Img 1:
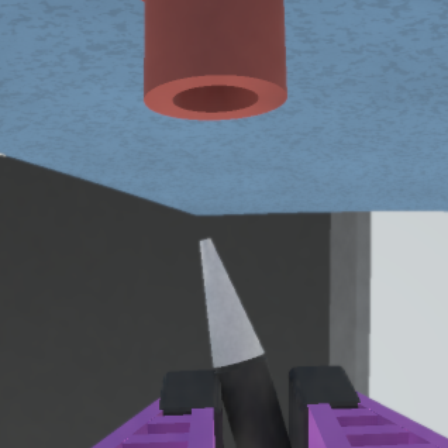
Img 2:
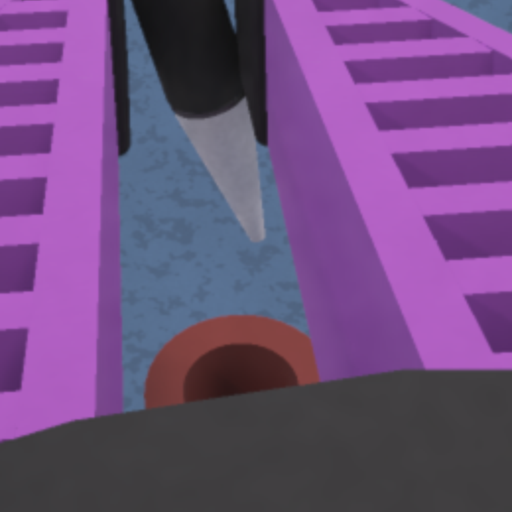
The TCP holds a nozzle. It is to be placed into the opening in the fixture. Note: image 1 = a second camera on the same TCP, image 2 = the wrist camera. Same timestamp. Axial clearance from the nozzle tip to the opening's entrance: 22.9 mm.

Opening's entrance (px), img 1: (215, 99)
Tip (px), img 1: (205, 239)
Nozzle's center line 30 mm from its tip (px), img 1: (255, 417)
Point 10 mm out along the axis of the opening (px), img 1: (216, 158)
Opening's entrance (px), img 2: (241, 389)
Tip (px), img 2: (257, 236)
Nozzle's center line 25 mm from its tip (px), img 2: (196, 55)
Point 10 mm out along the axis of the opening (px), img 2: (240, 333)
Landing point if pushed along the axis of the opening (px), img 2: (257, 371)
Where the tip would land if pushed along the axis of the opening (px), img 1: (202, 104)

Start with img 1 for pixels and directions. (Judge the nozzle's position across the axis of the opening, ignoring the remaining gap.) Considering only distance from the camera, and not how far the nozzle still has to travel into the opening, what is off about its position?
It is too far from the camera

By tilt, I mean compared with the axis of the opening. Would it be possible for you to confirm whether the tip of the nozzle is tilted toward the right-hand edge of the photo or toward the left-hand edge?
It is tilted toward the left-hand edge.

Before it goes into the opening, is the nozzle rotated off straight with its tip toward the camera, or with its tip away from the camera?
It's rotated with its tip toward the camera.

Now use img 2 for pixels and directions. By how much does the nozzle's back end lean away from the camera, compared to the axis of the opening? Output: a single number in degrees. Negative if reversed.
4
